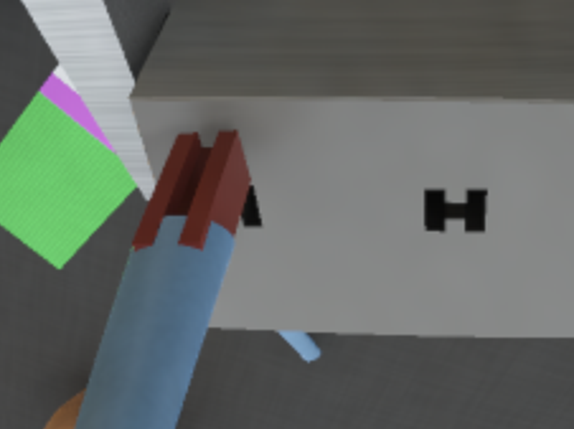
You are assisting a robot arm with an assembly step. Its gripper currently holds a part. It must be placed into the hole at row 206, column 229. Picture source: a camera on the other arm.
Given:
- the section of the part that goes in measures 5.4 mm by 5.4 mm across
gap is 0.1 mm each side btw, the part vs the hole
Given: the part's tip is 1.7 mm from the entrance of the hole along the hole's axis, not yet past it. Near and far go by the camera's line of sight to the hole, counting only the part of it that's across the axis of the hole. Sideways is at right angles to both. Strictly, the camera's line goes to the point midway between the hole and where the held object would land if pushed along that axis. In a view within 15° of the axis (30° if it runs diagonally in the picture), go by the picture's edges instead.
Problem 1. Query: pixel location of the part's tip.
(215, 155)
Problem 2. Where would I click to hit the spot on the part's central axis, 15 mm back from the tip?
(170, 282)
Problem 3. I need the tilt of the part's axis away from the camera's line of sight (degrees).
41.4
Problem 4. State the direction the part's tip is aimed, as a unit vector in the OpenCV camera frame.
[0.06, -0.67, 0.74]
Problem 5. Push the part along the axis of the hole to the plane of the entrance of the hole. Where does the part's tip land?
(219, 142)
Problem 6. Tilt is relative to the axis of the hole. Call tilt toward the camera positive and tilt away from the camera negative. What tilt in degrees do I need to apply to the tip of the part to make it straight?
+3.3°
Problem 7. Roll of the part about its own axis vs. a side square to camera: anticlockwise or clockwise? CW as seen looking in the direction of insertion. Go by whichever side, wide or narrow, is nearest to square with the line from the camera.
anticlockwise
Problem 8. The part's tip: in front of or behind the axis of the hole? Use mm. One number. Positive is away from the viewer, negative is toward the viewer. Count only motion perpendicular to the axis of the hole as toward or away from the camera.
-8
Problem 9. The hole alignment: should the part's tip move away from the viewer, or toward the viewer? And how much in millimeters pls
8 mm away
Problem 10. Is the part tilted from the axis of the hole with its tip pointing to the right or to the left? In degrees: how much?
1.4° right
